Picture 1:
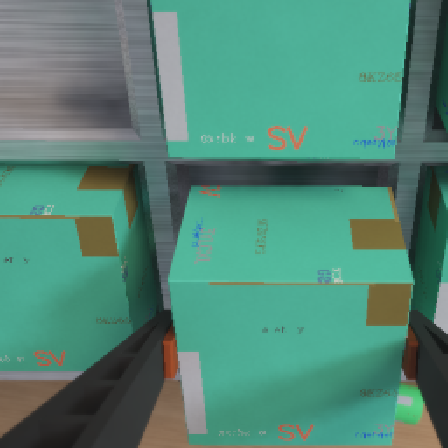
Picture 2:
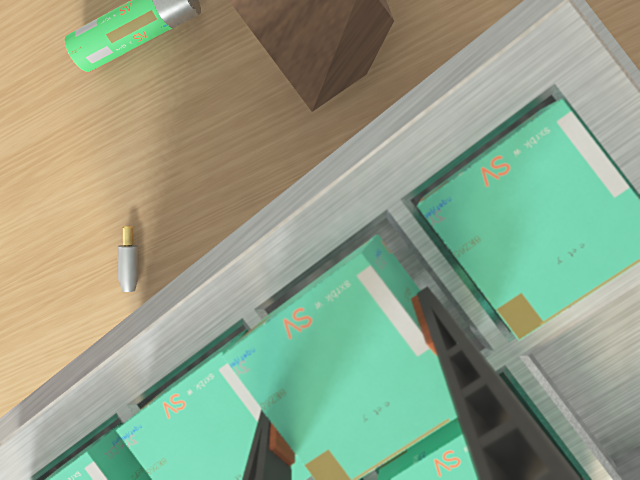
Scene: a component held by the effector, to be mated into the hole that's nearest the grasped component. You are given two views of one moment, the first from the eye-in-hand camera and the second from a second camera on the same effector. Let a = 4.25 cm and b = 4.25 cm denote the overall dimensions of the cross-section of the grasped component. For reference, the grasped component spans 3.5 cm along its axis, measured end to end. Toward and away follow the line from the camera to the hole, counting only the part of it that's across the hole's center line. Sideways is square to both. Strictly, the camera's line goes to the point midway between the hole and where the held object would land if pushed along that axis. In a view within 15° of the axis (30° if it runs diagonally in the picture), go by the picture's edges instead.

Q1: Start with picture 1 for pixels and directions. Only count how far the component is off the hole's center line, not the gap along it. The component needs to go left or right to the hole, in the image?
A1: Left
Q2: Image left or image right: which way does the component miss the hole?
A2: Image right
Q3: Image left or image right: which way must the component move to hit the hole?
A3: Image left
